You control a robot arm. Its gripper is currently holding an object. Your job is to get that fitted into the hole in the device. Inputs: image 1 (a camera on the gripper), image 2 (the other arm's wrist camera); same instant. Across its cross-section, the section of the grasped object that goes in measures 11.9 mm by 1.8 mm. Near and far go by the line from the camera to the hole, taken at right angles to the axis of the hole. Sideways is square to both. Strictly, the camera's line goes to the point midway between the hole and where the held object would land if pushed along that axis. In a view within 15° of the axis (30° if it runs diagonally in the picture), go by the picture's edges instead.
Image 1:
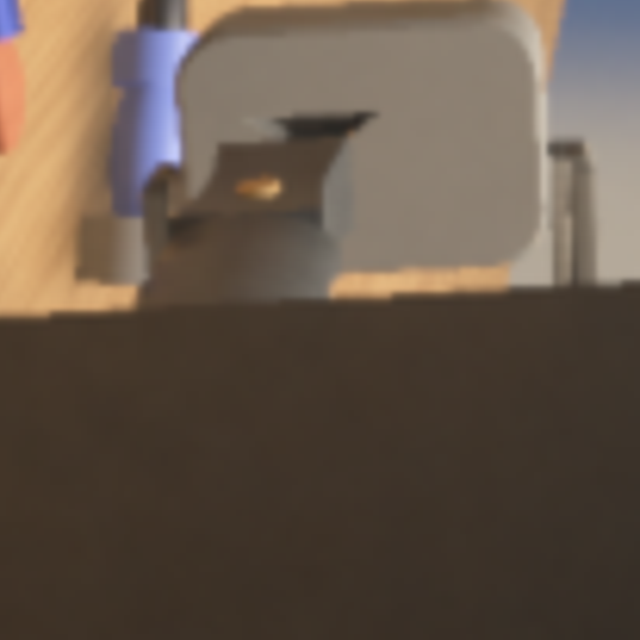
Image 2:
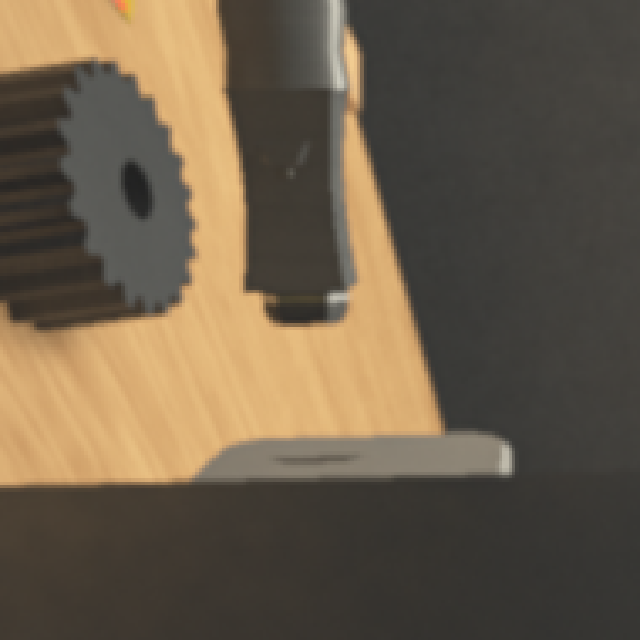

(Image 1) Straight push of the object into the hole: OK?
Yes. It's lined up and straight, so push it straight in.
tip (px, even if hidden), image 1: (293, 171)
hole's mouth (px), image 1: (313, 127)
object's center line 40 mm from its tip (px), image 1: (234, 297)
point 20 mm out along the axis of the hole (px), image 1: (292, 172)
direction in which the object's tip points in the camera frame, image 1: [-0.04, -0.22, 0.98]
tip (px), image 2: (305, 325)
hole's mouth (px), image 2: (315, 458)
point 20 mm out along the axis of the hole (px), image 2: (305, 321)
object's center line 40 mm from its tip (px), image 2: (282, 20)
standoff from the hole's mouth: 19.4 mm
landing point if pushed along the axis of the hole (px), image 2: (315, 458)
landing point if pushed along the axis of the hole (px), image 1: (313, 127)
